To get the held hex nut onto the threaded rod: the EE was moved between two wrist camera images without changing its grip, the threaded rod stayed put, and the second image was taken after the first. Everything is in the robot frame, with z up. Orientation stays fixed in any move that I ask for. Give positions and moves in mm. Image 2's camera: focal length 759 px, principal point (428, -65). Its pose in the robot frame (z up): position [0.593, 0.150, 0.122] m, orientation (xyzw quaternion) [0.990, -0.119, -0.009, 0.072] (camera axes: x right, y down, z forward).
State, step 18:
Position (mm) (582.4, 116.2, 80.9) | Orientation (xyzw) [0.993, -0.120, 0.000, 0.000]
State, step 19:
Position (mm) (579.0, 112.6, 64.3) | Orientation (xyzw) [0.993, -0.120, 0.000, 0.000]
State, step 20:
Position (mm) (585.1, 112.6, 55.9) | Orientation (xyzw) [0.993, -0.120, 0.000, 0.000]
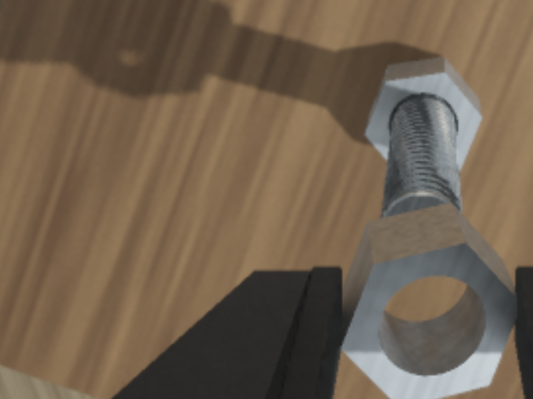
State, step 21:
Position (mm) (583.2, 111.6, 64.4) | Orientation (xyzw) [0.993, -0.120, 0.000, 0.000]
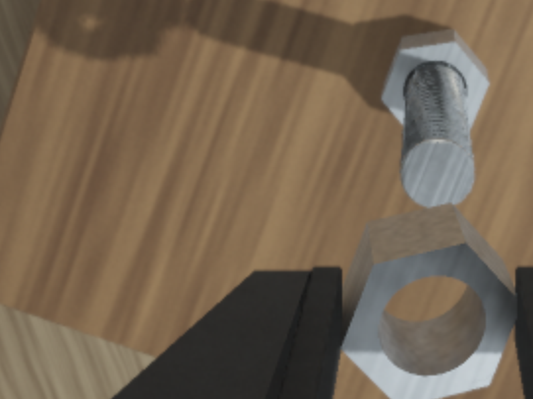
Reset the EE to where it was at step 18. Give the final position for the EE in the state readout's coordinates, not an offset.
(582.4, 116.2, 80.9)
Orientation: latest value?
[0.993, -0.120, 0.000, 0.000]
